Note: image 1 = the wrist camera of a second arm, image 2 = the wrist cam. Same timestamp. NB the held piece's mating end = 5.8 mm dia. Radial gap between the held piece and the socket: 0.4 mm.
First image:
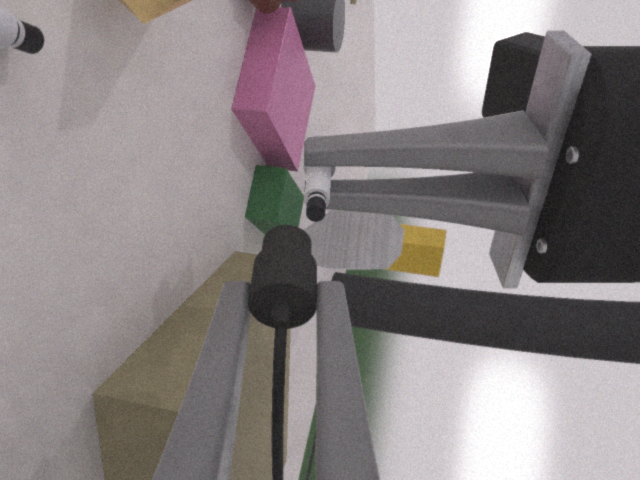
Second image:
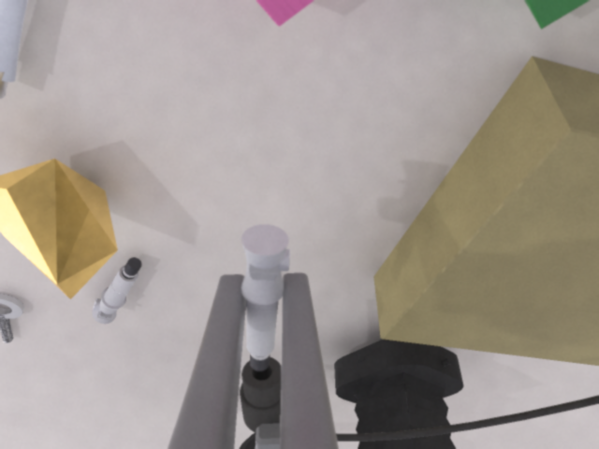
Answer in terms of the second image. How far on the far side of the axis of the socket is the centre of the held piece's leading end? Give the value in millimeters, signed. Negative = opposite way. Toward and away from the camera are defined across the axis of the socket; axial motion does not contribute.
-8
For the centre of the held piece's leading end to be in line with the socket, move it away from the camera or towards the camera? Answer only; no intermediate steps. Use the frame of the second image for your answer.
away
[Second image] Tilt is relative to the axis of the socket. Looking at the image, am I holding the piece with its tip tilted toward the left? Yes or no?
Yes
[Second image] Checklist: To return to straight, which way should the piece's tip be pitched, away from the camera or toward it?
The tip should be pitched 3° toward the camera.
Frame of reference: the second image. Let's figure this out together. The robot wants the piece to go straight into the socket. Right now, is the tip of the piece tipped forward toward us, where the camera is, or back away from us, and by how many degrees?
Back away from us, 3 degrees.
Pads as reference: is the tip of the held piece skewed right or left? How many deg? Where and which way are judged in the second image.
left, 5°
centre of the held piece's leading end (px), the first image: (315, 213)
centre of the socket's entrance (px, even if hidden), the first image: (287, 243)
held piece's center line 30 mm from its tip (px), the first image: (319, 169)
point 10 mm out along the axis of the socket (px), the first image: (289, 221)
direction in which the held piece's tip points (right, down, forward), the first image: [-0.04, 0.55, -0.84]
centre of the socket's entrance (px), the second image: (262, 371)
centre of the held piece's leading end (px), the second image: (259, 362)
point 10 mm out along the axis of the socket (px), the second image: (260, 352)
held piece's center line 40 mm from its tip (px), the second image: (264, 264)
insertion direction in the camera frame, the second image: [0.01, 0.80, 0.60]
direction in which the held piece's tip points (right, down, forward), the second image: [-0.08, 0.77, 0.63]
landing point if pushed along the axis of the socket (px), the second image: (262, 392)
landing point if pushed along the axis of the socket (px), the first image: (315, 244)
